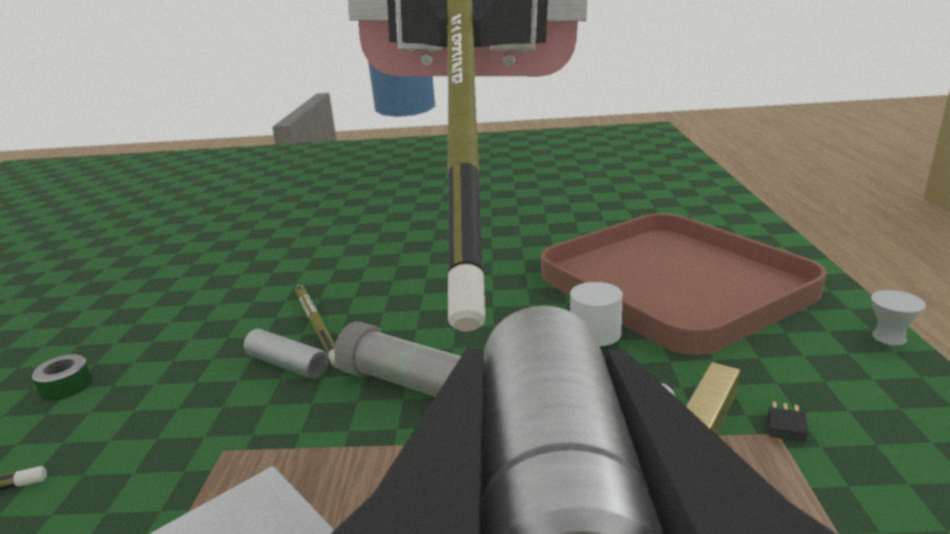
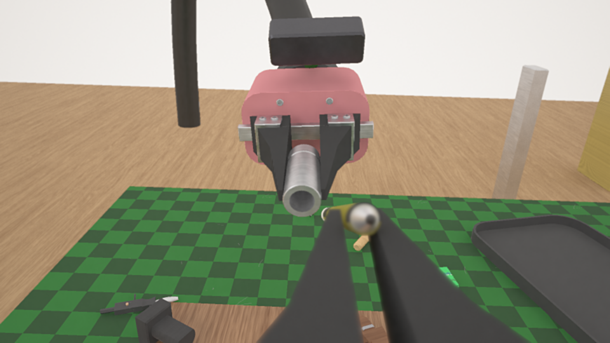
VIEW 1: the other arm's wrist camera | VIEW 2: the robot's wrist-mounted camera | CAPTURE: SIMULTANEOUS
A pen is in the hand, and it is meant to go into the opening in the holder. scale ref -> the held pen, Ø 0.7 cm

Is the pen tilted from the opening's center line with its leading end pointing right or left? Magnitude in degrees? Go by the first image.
right, 1°

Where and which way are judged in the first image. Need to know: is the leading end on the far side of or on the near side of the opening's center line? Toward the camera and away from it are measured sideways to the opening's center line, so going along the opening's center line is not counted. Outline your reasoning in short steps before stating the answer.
The first image: leading end at [466, 324], opening at [541, 358]
The second image: leading end at [328, 214], opening at [301, 201]
Let g be the gap along the axis, d the offset away from the first image's camera, and s the offset to the right in the first image
s ≈ -13.3 mm
In the first image it looks 8.2 mm out along the axis: 0.48 g - 0.87 d - 0.11 s = 8.2
In the second image it looks 5.8 mm out along the axis: 0.54 g + 0.84 d + 0.03 s = 5.8
Solving: g = 12.7 mm, d = -0.8 mm
=> near side

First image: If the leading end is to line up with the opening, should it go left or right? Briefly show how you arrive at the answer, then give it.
Leading end at [466, 324], opening at [541, 358]
Gap along the axis ≈ 12.9 mm
Pushed straight in, it lands at [464, 356]
Its miss has a component of 77.4 px left
Scale that way ≈ 5.82 px/mm
Offset = 77.4 / 5.82 = 13.3 mm
=> right

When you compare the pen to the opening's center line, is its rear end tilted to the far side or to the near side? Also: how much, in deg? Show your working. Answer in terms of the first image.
Leading end at [466, 324]
50 mm back along its center line: [462, 142]
If it were straight, that would be at [473, 243]
The difference has a component of 109.0 px to the near side
At about 3.91 px/mm, that's 109.0 / 3.91 = 27.9 mm
Its rear end leans asin(27.9 / 50) = 34° that way, so its leading end points to the far side
=> near side, 34°
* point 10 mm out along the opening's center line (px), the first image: [537, 332]
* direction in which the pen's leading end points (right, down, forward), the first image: [0.03, 0.81, -0.59]
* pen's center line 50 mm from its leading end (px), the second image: [337, 215]
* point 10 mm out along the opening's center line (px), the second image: [301, 212]
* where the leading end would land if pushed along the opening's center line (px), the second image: [327, 200]
